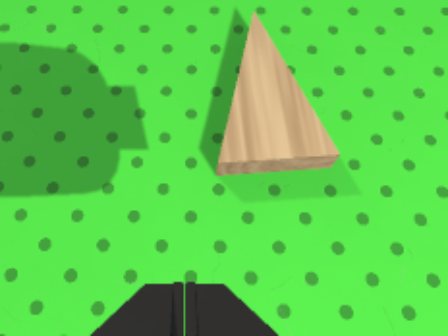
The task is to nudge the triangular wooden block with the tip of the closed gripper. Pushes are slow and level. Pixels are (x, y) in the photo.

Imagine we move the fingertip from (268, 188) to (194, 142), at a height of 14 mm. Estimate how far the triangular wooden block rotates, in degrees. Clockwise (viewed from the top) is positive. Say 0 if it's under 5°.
23
